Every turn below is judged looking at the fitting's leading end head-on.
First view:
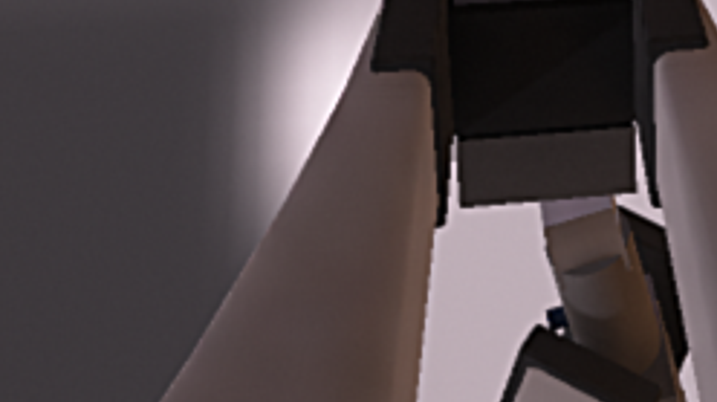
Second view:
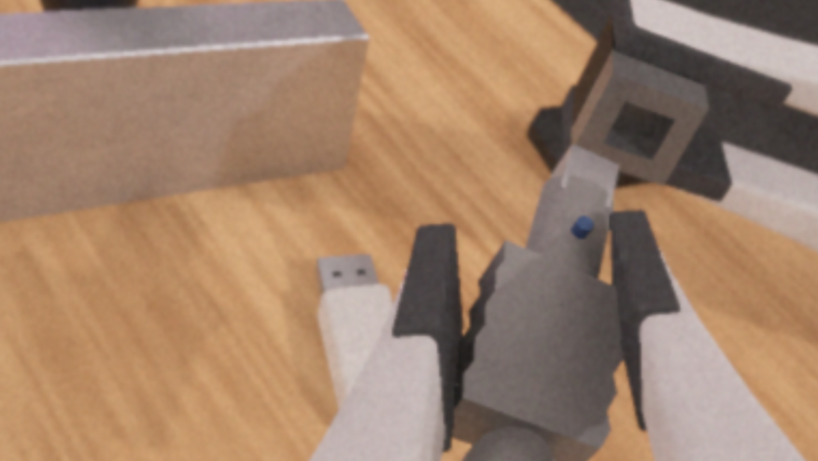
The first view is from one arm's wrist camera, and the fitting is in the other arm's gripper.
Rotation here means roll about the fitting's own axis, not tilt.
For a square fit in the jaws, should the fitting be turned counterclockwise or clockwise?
Clockwise
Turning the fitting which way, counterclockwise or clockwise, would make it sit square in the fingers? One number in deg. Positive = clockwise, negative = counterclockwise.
25.2
